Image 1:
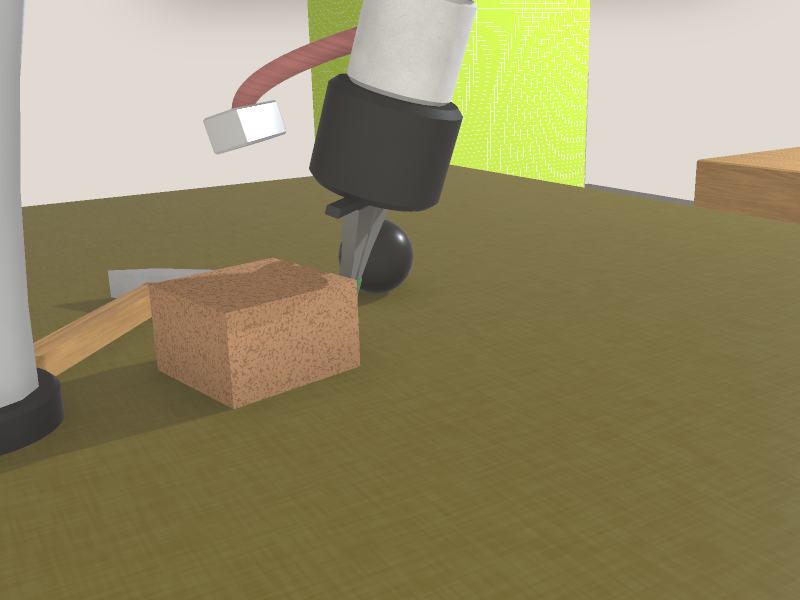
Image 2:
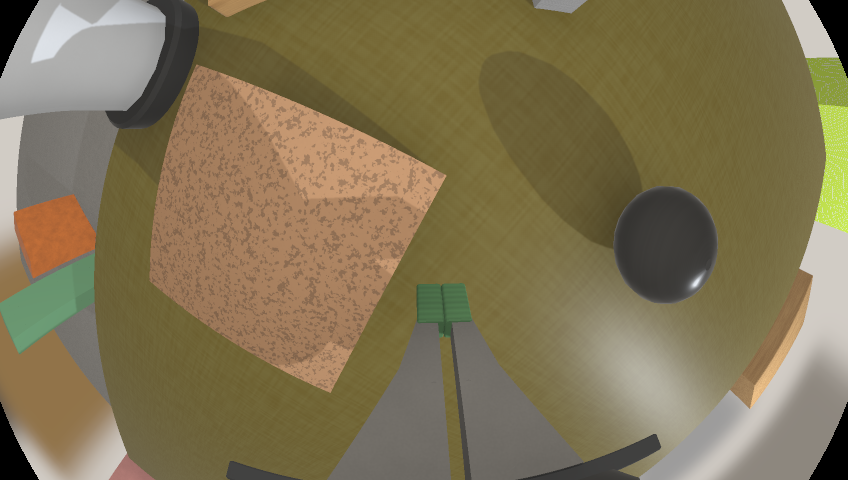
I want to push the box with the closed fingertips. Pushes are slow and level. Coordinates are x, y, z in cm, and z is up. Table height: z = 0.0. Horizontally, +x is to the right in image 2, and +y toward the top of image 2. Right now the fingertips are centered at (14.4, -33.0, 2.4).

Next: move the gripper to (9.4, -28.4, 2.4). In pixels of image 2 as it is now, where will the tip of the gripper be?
(312, 182)

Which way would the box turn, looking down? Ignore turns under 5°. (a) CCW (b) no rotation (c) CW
a

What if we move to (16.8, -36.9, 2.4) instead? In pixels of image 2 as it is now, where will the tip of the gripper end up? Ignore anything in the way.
(487, 361)

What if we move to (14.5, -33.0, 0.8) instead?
(439, 276)

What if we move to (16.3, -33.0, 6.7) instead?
(516, 353)

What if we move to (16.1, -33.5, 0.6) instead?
(471, 285)

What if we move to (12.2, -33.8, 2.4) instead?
(388, 311)
